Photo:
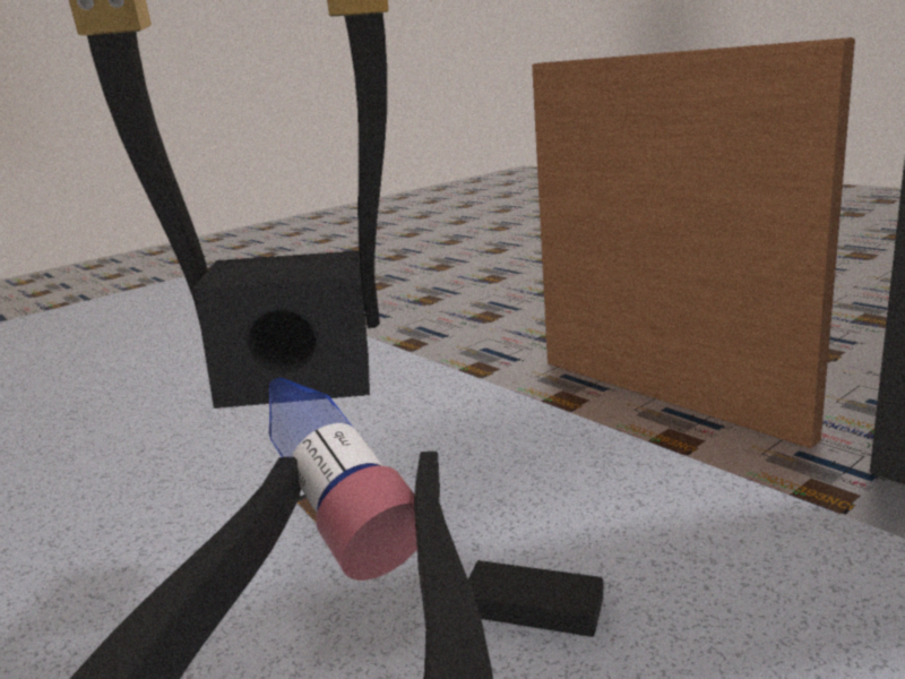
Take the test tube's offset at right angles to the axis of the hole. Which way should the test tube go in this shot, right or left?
It should go left.

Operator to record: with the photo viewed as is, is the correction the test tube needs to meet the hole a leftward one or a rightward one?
Leftward

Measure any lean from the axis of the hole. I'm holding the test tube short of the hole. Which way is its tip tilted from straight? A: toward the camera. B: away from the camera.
A

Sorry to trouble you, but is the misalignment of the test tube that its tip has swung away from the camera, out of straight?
No

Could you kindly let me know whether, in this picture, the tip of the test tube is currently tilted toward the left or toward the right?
The tip is tilted toward the left.

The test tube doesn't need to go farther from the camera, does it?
No, it doesn't.
